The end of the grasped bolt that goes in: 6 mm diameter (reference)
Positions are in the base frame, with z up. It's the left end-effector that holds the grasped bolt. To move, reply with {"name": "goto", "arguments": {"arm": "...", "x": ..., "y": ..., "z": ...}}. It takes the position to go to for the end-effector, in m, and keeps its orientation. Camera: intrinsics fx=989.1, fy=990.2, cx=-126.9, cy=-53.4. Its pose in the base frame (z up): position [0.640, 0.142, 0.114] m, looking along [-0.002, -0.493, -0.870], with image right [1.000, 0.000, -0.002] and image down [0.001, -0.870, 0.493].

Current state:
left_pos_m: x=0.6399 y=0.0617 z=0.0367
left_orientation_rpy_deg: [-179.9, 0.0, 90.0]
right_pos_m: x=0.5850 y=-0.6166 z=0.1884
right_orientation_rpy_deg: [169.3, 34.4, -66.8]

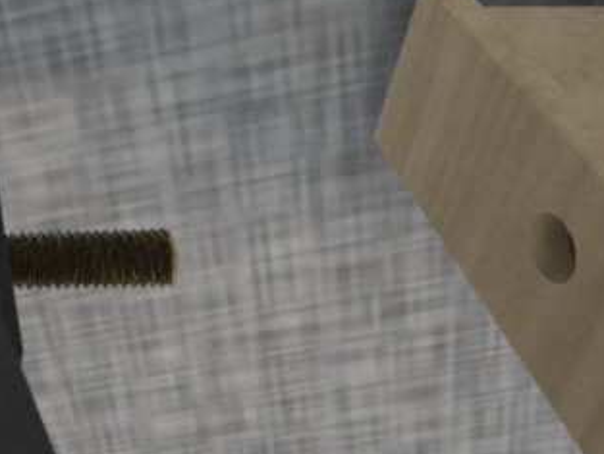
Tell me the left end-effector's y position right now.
0.0617 m
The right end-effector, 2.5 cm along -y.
{"name": "goto", "arguments": {"arm": "right", "x": 0.5850, "y": -0.6416, "z": 0.1884}}
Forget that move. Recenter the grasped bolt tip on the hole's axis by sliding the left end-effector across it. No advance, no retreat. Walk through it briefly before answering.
Now at x=0.6399 y=0.0617 z=0.0367
Move by x=0.0000 y=0.0011 z=-0.0003
x: 0.6399 + 0.0000 = 0.6399
y: 0.0617 + 0.0011 = 0.0628
z: 0.0367 - 0.0003 = 0.0364
=> {"name": "goto", "arguments": {"arm": "left", "x": 0.6399, "y": 0.0628, "z": 0.0364}}
